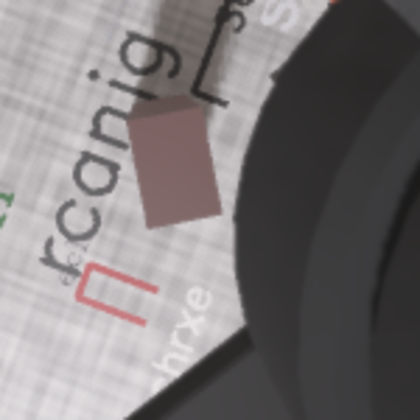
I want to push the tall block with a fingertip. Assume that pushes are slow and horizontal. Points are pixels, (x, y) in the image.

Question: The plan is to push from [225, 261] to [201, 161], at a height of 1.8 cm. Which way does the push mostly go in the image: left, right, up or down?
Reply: up

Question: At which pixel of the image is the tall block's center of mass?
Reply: [169, 148]

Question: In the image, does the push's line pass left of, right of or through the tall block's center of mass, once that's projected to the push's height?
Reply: Right of it

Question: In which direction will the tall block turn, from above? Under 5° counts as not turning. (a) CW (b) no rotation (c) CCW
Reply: c
